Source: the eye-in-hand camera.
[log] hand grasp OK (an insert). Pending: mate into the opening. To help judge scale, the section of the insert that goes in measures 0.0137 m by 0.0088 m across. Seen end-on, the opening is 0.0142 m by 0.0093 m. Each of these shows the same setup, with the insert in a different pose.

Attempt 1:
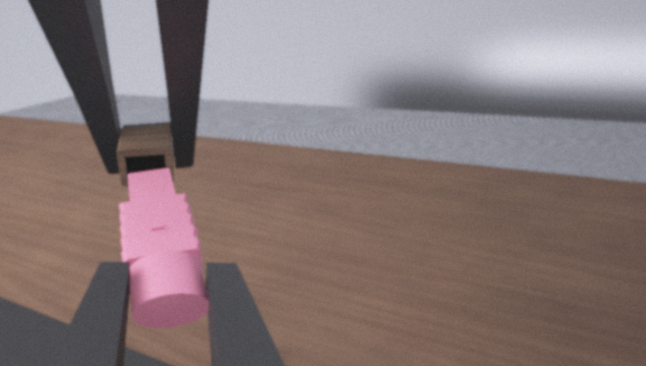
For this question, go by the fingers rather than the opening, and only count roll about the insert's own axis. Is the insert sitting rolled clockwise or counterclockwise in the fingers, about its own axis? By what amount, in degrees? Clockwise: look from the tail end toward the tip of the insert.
Counterclockwise, 6°
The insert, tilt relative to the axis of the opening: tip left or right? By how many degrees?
Left, 6°
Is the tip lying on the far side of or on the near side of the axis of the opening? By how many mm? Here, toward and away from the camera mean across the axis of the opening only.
0 mm
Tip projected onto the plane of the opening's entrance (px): [151, 167]
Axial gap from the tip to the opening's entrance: 11 mm

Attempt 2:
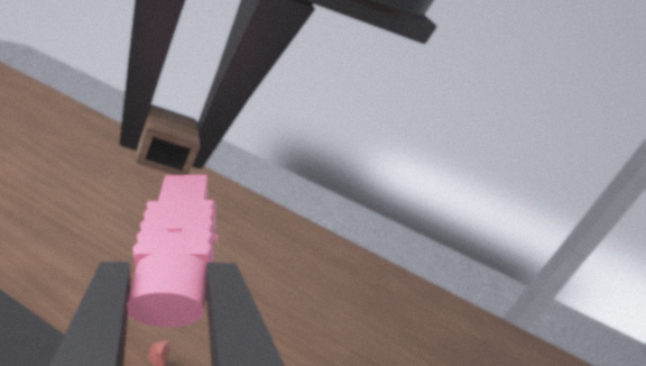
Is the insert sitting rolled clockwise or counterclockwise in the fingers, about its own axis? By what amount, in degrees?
Counterclockwise, 5°
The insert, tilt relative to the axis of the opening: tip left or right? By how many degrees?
Right, 6°
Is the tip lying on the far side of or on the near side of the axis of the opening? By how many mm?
Far side, 6 mm
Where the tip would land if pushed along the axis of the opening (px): [185, 169]
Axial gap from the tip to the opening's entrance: 12 mm

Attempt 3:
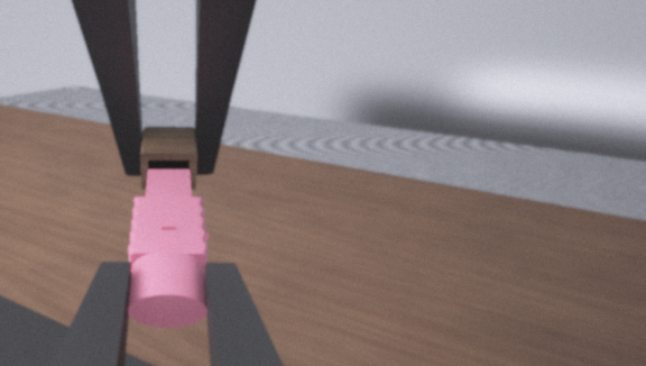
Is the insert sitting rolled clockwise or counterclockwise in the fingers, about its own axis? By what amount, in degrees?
0°
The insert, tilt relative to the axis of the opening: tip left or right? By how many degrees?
0°
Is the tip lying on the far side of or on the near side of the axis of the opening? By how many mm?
0 mm
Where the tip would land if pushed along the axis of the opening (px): [168, 172]
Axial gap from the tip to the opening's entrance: 6 mm

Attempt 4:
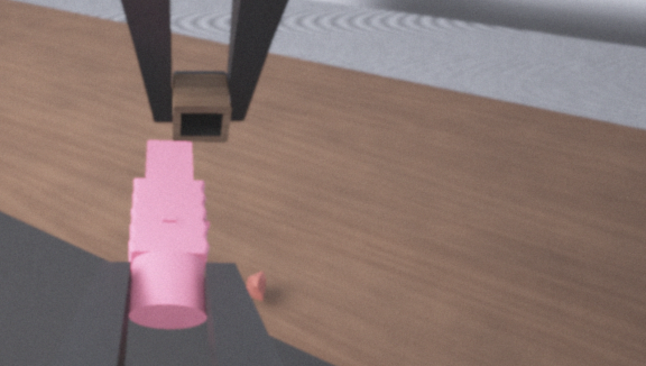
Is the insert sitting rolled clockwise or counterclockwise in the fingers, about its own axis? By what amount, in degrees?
Clockwise, 2°
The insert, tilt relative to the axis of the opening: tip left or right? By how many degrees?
0°
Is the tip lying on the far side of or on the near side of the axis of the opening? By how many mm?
0 mm
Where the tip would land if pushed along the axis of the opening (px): [169, 126]
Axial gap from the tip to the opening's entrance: 14 mm
